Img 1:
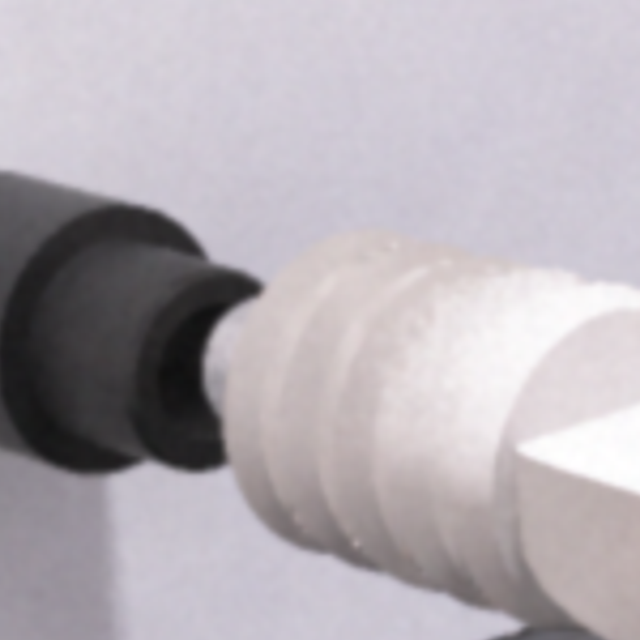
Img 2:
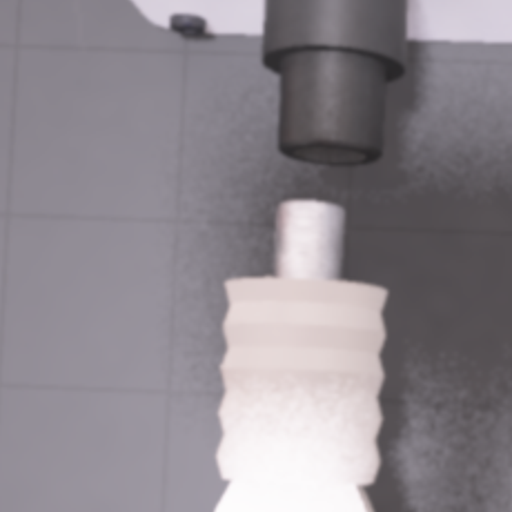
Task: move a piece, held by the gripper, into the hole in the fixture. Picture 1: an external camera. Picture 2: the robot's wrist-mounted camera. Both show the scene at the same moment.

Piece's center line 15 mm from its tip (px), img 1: (437, 415)
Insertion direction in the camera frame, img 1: [-0.65, -0.09, 0.76]
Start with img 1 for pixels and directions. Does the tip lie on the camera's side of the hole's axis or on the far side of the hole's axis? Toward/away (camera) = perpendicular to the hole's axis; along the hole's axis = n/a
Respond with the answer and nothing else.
Camera's side
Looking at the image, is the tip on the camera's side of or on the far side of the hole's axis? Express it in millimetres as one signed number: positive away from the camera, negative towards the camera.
-2.2
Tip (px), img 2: (310, 207)
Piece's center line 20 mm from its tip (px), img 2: (302, 398)
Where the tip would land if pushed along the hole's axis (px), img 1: (188, 342)
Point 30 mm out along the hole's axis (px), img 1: (582, 484)
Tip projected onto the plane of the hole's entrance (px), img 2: (313, 150)
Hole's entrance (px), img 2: (330, 155)
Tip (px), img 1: (255, 362)
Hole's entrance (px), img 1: (214, 371)
